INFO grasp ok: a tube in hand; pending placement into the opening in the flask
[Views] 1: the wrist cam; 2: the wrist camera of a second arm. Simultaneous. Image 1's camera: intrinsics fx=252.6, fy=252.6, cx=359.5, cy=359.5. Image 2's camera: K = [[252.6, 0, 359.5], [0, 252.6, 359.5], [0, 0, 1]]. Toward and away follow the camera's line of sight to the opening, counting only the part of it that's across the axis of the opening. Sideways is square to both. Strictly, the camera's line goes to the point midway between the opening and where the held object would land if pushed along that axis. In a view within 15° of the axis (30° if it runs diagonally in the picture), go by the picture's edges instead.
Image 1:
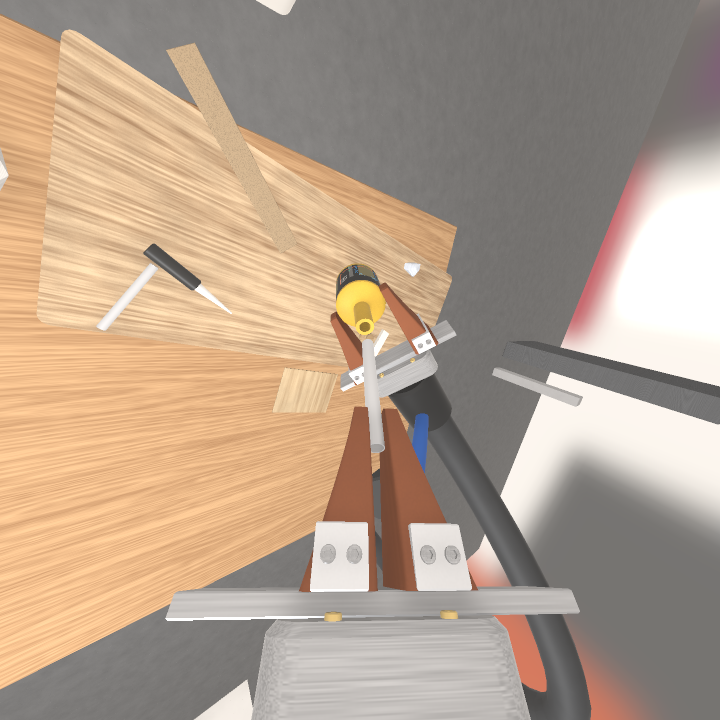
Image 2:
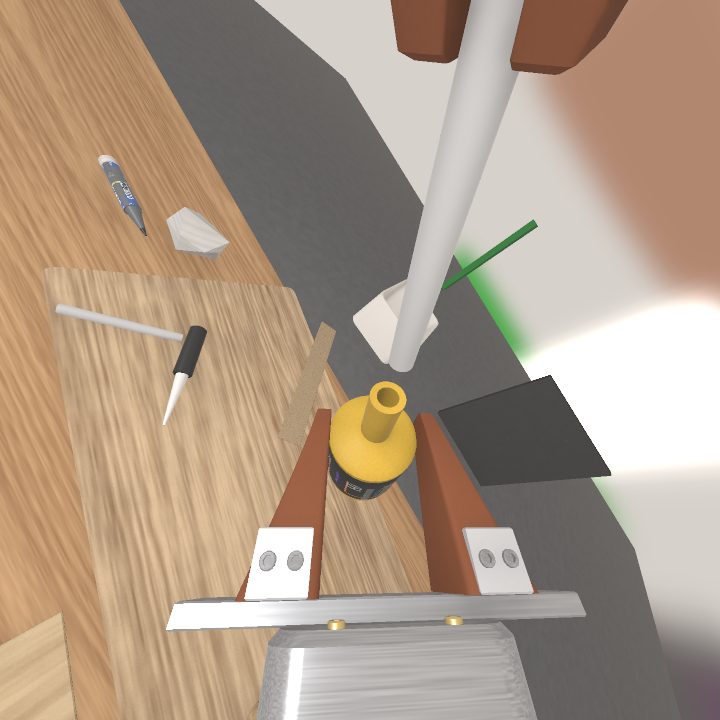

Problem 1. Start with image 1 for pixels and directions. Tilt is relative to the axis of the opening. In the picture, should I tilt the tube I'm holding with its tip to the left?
Yes
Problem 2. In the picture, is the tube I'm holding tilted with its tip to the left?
No
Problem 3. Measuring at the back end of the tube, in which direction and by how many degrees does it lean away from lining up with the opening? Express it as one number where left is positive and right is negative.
+3°
